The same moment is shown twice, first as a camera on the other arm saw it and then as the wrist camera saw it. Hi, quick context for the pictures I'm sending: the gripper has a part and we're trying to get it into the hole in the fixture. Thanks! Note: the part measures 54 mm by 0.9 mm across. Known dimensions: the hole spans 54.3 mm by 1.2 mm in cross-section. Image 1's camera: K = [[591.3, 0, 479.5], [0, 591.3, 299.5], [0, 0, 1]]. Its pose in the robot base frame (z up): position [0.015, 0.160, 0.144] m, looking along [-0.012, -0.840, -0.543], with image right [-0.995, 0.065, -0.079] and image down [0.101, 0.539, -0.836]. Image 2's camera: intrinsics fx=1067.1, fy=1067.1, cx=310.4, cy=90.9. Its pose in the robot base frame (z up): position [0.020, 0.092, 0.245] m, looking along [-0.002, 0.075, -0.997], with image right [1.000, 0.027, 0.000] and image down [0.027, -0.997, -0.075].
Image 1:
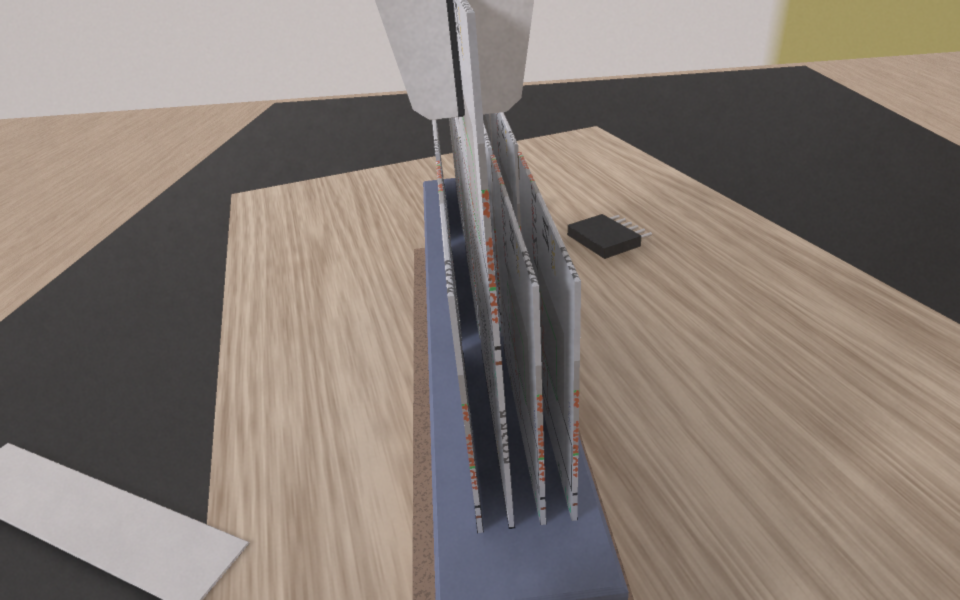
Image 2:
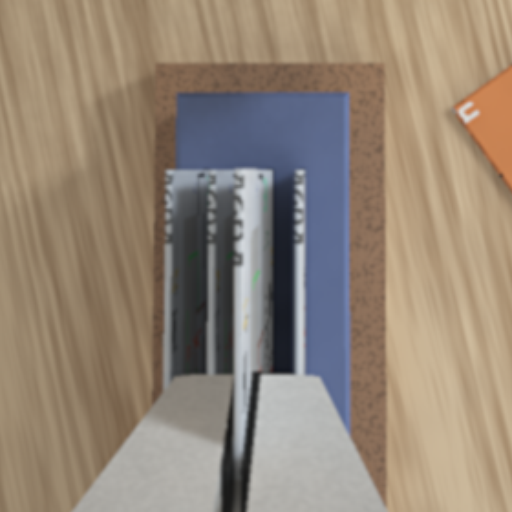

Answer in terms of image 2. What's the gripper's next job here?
It's lined up and straight, so slide it straight in.
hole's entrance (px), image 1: (495, 423)
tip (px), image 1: (495, 422)
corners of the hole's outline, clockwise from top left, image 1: (481, 351), (486, 351), (514, 523), (508, 524)
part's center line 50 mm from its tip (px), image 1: (476, 217)
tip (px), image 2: (269, 319)
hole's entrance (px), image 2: (269, 319)
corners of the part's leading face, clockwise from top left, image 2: (267, 177), (272, 177), (271, 464), (266, 464)
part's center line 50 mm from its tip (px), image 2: (255, 371)
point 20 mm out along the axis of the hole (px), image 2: (264, 337)
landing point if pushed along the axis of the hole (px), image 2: (269, 319)
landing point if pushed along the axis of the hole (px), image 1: (495, 423)
